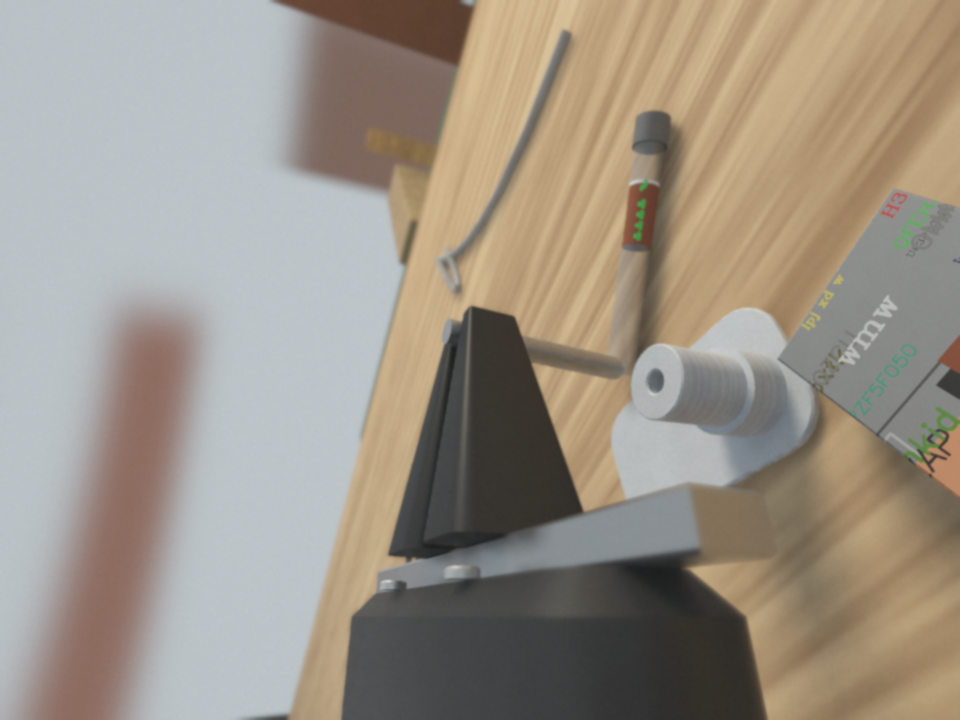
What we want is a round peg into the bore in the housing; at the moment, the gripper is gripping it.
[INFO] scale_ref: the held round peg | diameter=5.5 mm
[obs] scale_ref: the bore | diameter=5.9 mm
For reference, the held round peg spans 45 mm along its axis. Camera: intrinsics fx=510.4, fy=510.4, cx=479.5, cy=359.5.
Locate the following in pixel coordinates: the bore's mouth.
(654, 381)
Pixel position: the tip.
(622, 370)
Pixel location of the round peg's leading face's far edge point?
(618, 369)
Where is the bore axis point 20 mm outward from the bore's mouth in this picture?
(584, 371)
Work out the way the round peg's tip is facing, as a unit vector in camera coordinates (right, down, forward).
[0.91, 0.19, 0.37]
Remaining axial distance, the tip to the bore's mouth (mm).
9.1 mm
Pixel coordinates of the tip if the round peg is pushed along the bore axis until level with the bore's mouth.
(653, 374)
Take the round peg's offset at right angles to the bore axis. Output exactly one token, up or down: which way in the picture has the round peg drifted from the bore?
up
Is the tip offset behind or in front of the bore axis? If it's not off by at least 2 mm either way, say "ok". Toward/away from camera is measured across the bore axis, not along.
ok
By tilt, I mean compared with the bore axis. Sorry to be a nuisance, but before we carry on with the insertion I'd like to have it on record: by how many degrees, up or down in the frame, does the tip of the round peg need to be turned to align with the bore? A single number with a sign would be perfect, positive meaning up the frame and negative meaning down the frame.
+3°
